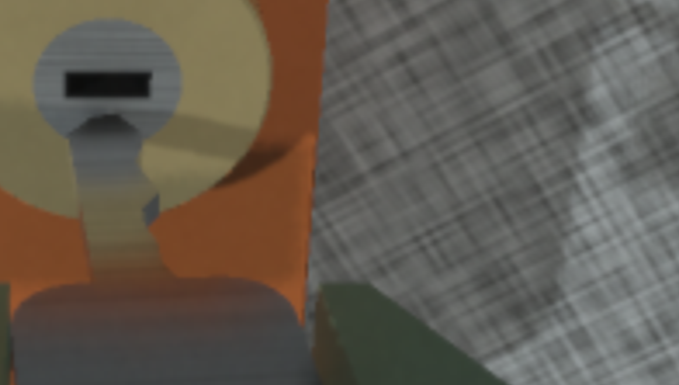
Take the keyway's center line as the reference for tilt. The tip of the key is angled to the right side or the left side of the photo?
It is angled to the left side.
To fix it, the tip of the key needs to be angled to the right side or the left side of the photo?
It needs to be angled to the right side.
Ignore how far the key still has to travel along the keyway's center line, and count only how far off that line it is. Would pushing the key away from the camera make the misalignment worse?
Yes
